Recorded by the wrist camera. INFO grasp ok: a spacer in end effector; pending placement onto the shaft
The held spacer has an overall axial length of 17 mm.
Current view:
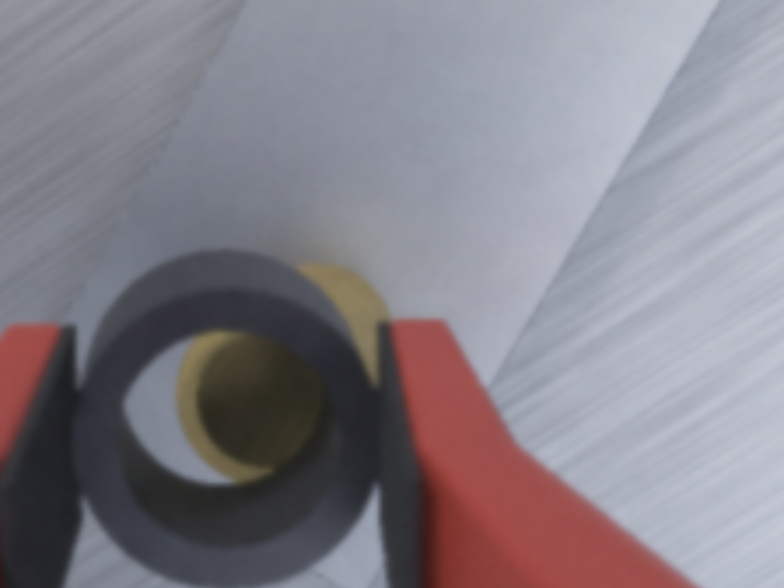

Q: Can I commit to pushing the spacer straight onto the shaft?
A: No. Tilt the spacer's tail end 10° left and 5° toward the top of the picture, pivoting on its leading end. Move the spacer 2.4 mm right and 1.9 mm toward the bottom of the picture. Then guide it straight on.
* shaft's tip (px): (263, 400)
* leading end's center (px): (223, 386)
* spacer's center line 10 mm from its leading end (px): (226, 417)
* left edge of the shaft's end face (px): (196, 399)
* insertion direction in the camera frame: [0.12, -0.09, 0.99]
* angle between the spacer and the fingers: 4°

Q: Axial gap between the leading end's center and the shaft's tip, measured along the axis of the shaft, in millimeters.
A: Can't tell exactly when looking along the axis: probably 0 to 9 mm. A look from the side would help.
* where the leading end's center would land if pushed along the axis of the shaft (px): (233, 377)
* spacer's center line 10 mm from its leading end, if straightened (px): (202, 405)
